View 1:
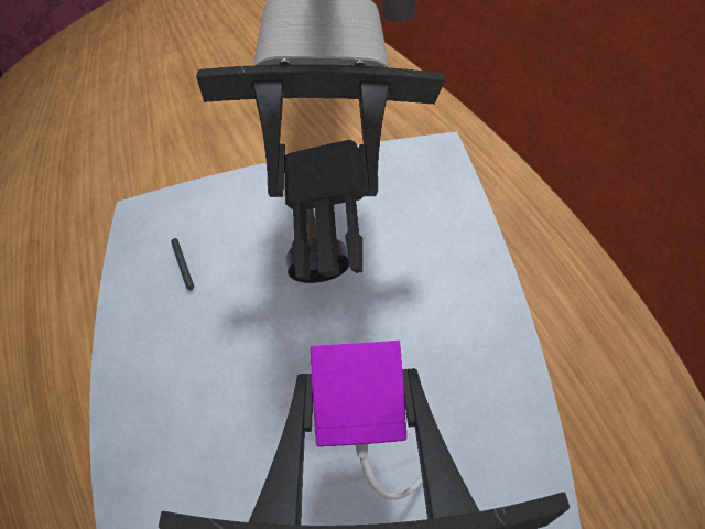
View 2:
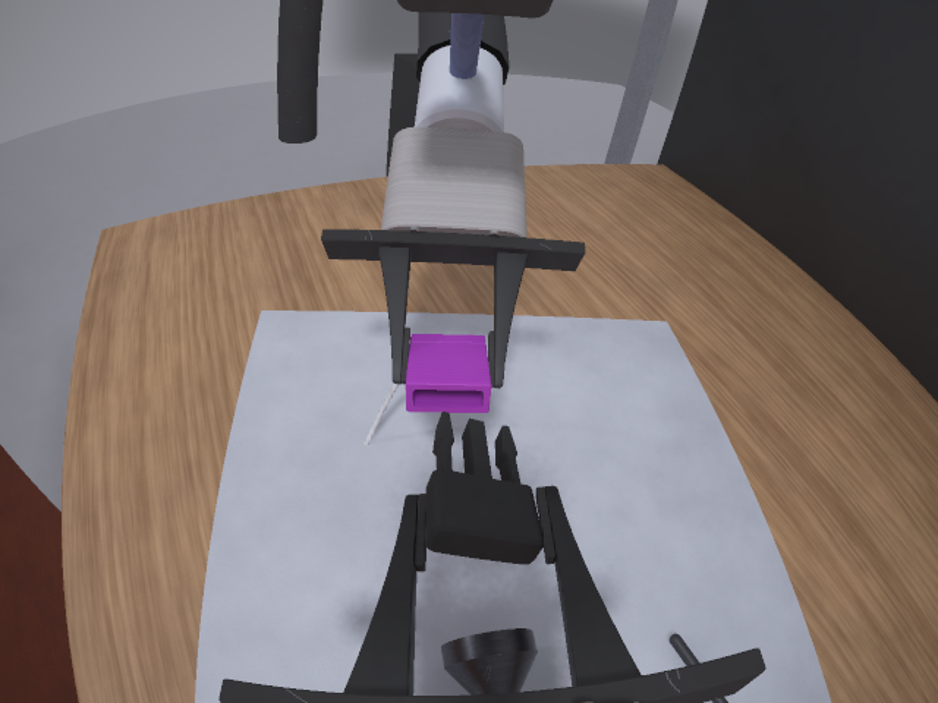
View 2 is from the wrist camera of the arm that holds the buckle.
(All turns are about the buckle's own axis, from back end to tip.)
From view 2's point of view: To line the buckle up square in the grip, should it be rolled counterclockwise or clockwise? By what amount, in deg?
21.7° counterclockwise

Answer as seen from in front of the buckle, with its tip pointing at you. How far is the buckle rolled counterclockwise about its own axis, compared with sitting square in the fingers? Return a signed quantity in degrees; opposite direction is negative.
+21.7

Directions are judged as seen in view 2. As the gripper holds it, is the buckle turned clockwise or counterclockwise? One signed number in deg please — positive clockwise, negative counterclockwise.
+21.7

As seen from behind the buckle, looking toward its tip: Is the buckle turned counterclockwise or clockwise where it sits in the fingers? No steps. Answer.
Clockwise
